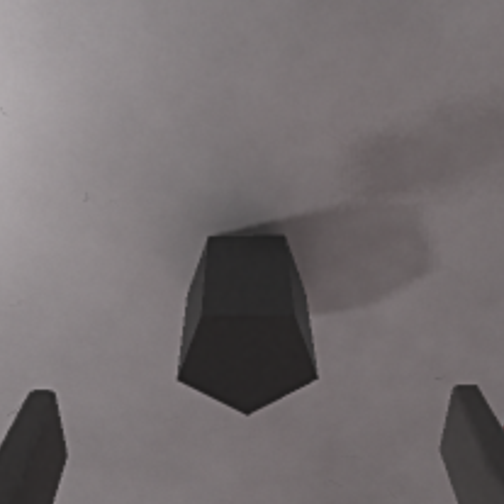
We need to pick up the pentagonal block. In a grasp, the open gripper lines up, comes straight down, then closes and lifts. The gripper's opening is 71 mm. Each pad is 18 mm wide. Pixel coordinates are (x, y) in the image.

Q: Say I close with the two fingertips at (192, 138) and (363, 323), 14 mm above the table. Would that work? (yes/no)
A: no
